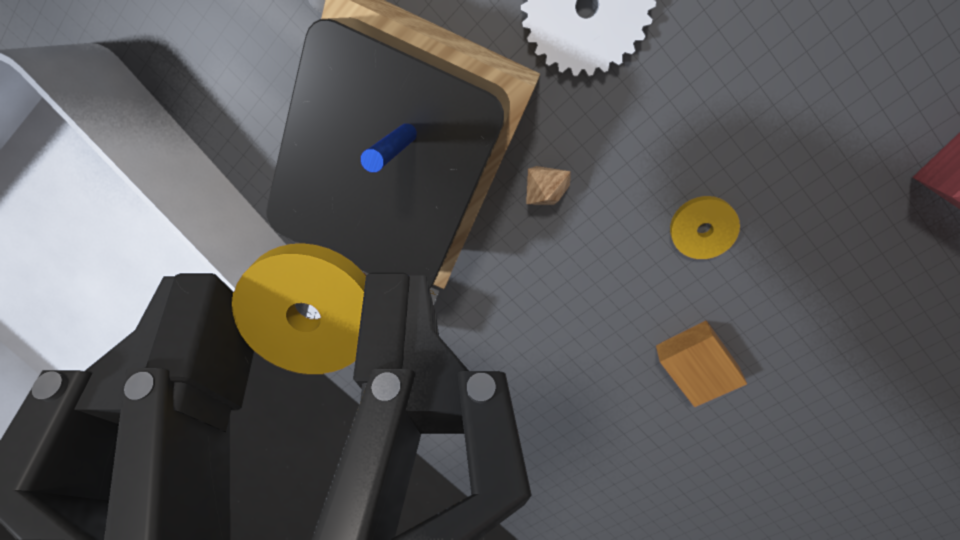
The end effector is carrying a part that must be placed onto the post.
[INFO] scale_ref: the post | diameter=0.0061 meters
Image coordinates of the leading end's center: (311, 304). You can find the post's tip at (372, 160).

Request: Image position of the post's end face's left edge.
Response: (360, 160)
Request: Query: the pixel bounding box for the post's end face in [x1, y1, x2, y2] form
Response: [360, 149, 383, 172]
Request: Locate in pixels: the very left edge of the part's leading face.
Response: (244, 303)
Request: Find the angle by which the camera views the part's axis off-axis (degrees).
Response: 36°
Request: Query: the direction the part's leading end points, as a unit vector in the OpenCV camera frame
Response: [0.02, -0.45, 0.89]
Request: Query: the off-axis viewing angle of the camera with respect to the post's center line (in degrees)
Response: 25°
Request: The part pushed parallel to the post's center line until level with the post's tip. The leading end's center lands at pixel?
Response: (381, 223)
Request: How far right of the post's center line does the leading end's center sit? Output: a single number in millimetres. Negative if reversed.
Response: +1
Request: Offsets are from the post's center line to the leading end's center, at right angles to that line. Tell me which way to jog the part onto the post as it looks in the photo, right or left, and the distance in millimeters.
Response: Left, 1 millimeter
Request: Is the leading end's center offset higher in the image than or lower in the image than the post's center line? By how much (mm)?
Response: lower, 18 mm
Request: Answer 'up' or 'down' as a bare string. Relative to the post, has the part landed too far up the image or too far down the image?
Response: down
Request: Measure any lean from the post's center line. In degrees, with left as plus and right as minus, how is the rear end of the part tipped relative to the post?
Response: -7°
